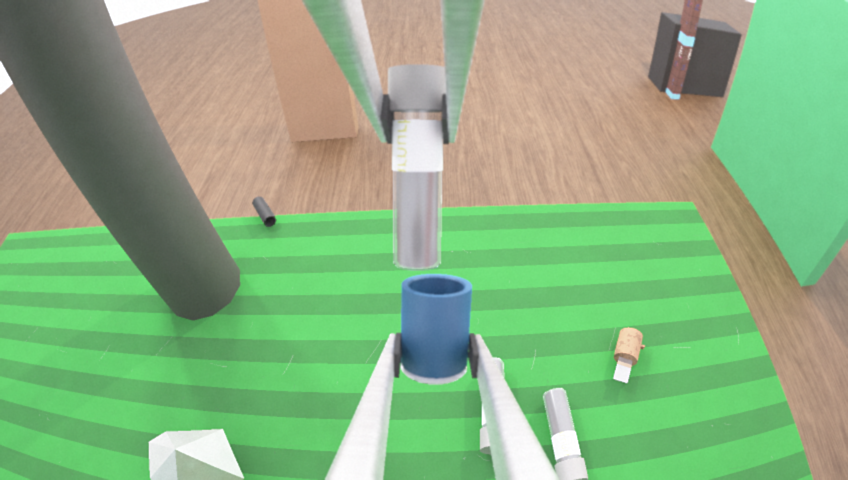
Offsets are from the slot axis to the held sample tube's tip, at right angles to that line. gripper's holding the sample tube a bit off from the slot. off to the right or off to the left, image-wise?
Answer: to the left
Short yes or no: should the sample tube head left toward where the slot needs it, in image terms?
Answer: No
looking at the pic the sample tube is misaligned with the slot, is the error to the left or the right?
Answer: to the left
